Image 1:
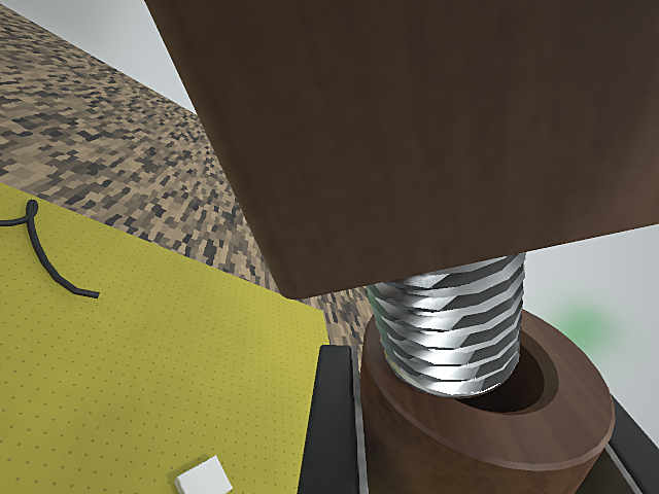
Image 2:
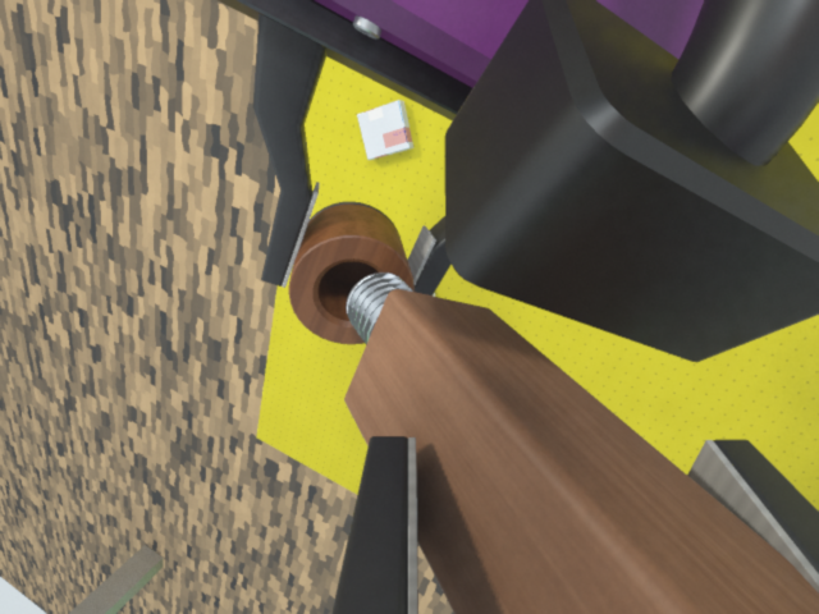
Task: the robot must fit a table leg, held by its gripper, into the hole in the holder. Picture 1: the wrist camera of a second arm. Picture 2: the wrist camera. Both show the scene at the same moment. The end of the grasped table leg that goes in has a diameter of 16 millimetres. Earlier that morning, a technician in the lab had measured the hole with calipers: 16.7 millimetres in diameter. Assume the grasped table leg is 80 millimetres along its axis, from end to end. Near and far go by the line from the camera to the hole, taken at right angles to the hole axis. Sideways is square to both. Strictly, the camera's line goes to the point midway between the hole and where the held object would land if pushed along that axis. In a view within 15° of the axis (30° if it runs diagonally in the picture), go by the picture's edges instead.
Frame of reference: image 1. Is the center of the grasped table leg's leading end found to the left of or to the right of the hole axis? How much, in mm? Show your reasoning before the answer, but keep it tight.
Tip at (447, 342), hole at (476, 351)
Gap along the axis ≈ 3.3 mm
Pushed straight in, it lands at (442, 361)
Its miss has a component of 29.6 px left
Scale that way ≈ 8.42 px/mm
Offset = 29.6 / 8.42 = 3.5 mm
Answer: 3.5 mm left

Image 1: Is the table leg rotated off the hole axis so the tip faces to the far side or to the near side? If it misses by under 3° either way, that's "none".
far side

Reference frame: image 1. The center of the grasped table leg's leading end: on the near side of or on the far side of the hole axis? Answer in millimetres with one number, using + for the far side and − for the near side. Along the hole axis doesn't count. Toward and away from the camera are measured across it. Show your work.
Image 1: tip at (447, 342), hole at (476, 351)
Image 2: tip at (376, 301), hole at (353, 294)
Let g be the gap along the axis, d the offset away from image 1's camera, and s the offset to the right in image 1
s ≈ -3.5 mm
In image 1 it looks -0.2 mm out along the axis: 0.77 g + 0.63 d + 0.03 s = -0.2
In image 2 it looks 5.5 mm across the axis (right is positive): -0.78 d - 0.62 s = 5.5
Solving: g = 3.4 mm, d = -4.3 mm
Answer: -4.3
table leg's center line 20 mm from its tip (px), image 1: (431, 201)
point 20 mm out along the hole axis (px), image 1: (518, 211)
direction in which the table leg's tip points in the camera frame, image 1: [0.27, 0.80, 0.54]
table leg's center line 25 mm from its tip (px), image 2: (426, 362)
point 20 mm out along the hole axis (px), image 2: (354, 343)
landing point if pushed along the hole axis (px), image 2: (375, 294)
